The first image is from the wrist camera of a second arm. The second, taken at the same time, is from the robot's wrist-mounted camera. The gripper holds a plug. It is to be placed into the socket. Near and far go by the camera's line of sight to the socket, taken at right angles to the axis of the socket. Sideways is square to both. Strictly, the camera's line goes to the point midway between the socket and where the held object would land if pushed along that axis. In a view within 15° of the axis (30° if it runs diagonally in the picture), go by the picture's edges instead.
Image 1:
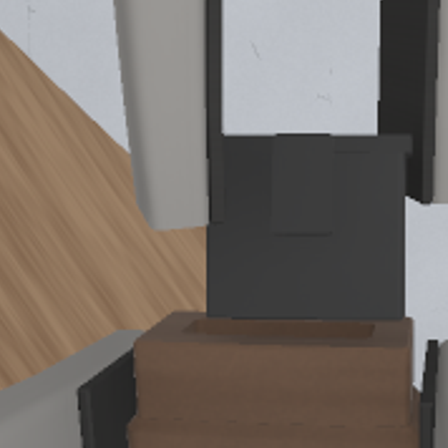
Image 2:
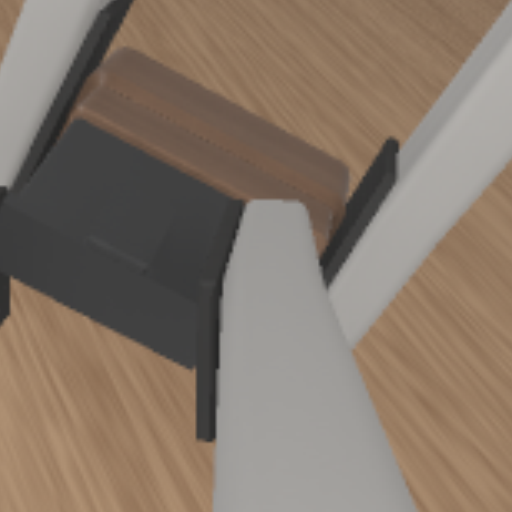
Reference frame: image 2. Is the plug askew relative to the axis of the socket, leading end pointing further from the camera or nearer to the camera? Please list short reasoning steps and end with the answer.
Leading end at (153, 186)
20 mm back along its center line: (102, 282)
If it were straight, that would be at (112, 257)
The difference has a component of 27.5 px further from the camera
At about 8.79 px/mm, that's 27.5 / 8.79 = 3.1 mm
Its rear end leans asin(3.1 / 20) = 9° that way, so its leading end points nearer to the camera
Answer: Nearer
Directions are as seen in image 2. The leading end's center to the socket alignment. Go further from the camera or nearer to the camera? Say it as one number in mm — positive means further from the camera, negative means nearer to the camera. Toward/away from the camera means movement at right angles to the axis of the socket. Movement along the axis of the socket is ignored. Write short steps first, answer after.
Image 2: leading end at (153, 186), socket at (170, 234)
Image 1: leading end at (306, 318), socket at (279, 328)
Let g be the gap along the axis, d the offset away from image 2's camera, and s the offset to the right in image 2
s ≈ -4.4 mm
In image 2 it looks -4.0 mm out along the axis: 0.44 g + 0.9 d + 0.03 s = -4.0
In image 1 it looks 1.1 mm out along the axis: 0.97 g + 0.22 d + 0.04 s = 1.1
Solving: g = 2.6 mm, d = -5.6 mm
Answer: +5.6
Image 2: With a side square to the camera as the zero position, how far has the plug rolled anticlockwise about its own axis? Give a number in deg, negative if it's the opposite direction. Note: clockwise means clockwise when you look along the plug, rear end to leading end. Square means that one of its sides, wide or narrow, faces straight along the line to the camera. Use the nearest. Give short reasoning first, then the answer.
Across its leading end, its midline runs from (64, 139) to (242, 232)
Square to the camera, that would run from (65, 137) to (241, 234)
So it's rolled about 1° anticlockwise
Answer: +1
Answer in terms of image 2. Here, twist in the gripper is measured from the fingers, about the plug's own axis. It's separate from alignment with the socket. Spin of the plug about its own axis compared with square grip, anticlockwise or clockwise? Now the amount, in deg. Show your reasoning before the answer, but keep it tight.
Across its leading end, its midline runs from (64, 139) to (242, 232)
Square in the fingers, that would run from (58, 175) to (252, 197)
So it's rolled about 25° clockwise
Answer: Clockwise, 25°
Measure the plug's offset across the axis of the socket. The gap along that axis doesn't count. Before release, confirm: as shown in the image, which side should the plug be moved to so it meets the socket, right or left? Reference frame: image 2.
Right
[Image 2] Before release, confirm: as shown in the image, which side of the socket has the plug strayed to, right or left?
Left
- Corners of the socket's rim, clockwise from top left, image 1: (179, 333), (196, 318), (376, 323), (371, 338)
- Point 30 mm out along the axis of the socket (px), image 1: (279, 85)
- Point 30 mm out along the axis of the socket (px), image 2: (110, 356)
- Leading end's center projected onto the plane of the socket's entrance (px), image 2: (158, 178)
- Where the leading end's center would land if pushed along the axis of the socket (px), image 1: (307, 339)
